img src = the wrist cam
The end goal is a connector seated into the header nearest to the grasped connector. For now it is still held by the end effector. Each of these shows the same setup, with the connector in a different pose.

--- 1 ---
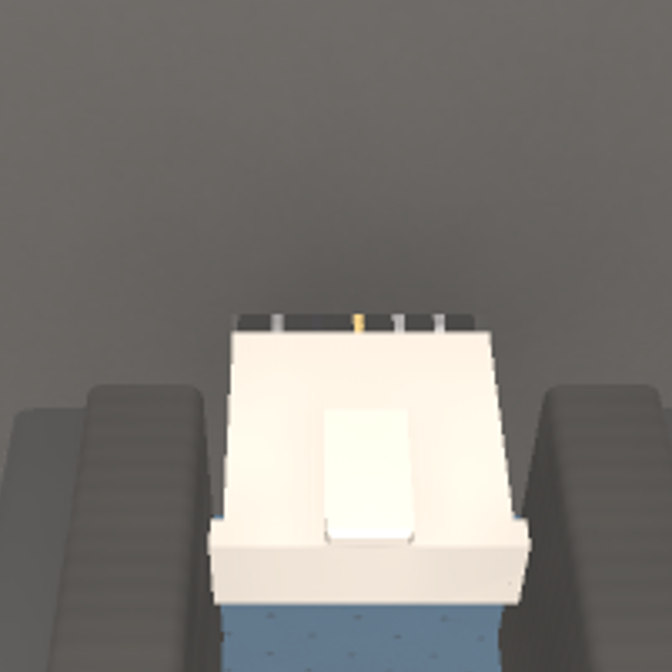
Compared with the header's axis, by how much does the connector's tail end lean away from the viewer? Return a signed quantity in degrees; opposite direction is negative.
0

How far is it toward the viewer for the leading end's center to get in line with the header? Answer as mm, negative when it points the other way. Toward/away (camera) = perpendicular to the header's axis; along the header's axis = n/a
0.0

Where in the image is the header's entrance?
[359, 343]

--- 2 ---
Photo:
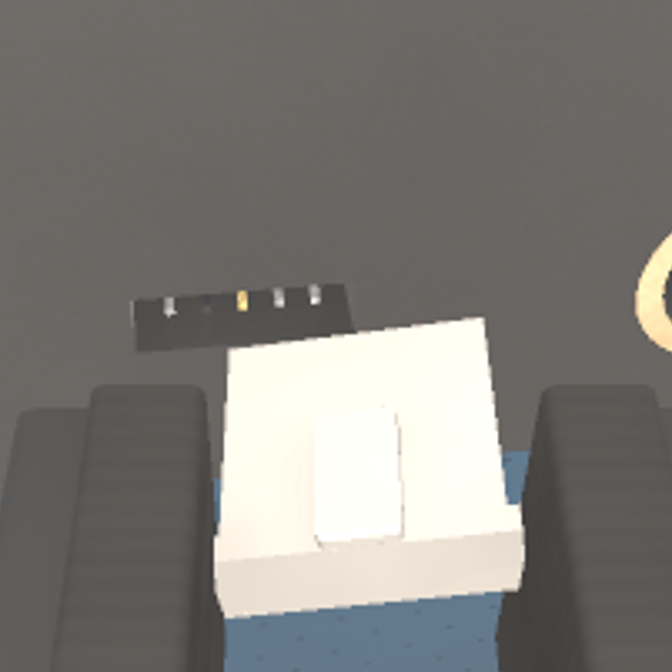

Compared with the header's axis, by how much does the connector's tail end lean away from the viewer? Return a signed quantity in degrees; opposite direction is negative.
-1

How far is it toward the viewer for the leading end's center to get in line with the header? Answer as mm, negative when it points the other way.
-5.7

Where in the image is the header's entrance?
[245, 318]
